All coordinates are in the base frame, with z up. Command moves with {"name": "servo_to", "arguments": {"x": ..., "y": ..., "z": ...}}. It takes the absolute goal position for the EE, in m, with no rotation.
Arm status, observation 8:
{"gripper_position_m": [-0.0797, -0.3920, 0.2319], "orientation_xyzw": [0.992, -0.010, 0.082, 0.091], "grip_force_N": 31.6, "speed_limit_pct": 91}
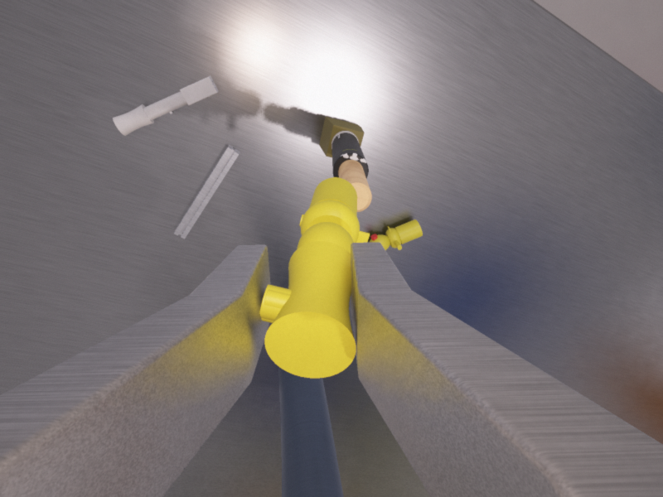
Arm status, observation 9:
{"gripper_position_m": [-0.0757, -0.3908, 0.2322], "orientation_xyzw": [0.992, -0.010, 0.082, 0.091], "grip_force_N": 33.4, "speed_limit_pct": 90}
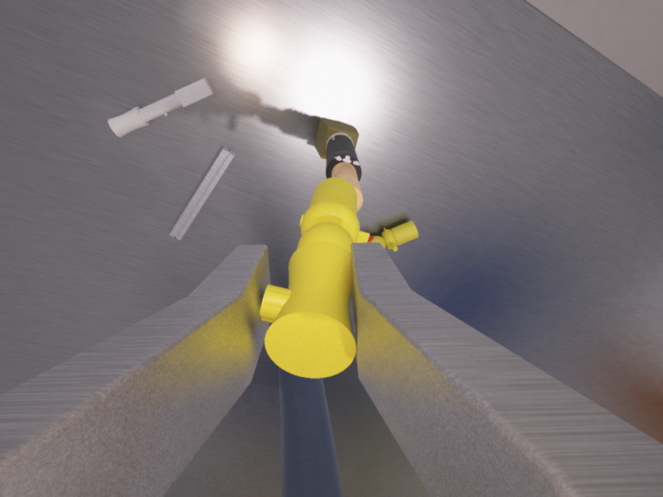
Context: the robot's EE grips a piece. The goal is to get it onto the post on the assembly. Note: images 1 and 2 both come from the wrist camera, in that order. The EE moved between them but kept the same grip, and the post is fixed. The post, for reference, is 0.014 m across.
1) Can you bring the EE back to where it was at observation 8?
{"name": "servo_to", "arguments": {"x": -0.0797, "y": -0.3920, "z": 0.2319}}
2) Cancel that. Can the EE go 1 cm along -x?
{"name": "servo_to", "arguments": {"x": -0.0857, "y": -0.3908, "z": 0.2322}}
